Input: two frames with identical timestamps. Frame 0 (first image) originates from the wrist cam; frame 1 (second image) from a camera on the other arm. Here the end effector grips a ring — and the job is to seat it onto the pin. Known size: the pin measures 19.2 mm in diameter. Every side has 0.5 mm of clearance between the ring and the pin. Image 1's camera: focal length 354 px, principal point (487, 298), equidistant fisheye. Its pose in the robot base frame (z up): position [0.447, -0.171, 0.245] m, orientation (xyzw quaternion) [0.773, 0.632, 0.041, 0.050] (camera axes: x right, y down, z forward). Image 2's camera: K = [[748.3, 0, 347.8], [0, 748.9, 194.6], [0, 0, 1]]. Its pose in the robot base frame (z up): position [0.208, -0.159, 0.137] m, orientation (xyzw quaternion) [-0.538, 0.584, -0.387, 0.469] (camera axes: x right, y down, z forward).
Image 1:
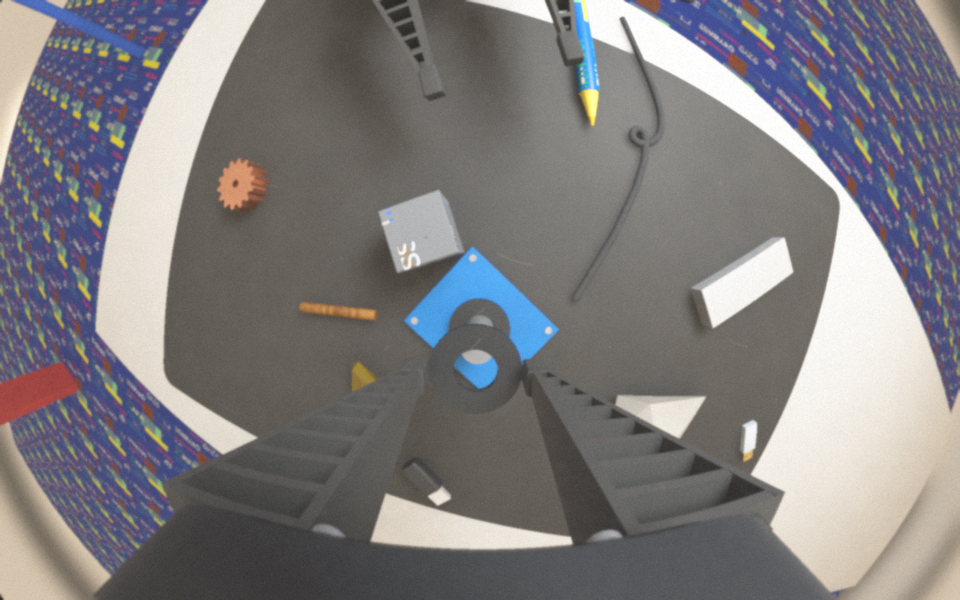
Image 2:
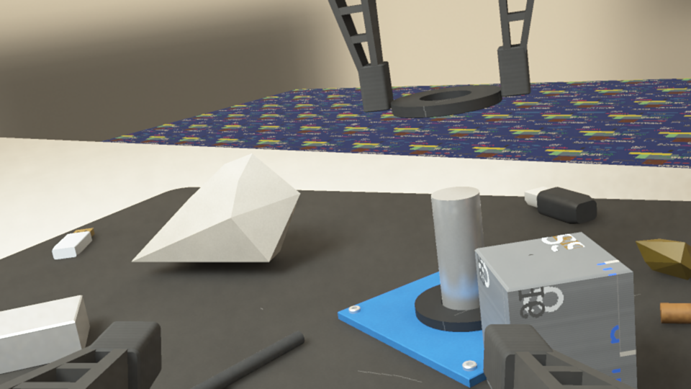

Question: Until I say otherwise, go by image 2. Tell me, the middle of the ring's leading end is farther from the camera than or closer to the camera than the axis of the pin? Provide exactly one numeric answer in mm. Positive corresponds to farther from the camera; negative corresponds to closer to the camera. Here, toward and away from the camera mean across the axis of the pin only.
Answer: 0.4
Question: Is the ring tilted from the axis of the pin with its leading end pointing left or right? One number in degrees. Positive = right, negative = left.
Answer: 1
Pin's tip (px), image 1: (477, 347)
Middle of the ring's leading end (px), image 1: (475, 368)
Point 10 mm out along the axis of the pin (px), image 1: (477, 352)
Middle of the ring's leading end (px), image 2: (446, 106)
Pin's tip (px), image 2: (455, 193)
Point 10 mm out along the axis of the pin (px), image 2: (452, 169)
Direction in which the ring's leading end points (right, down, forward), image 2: [0.15, 0.96, 0.26]
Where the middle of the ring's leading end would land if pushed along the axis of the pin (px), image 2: (455, 192)
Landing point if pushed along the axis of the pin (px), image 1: (477, 348)
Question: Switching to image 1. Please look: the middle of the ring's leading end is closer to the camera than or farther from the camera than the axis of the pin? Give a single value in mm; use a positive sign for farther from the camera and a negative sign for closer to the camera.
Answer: 0.4
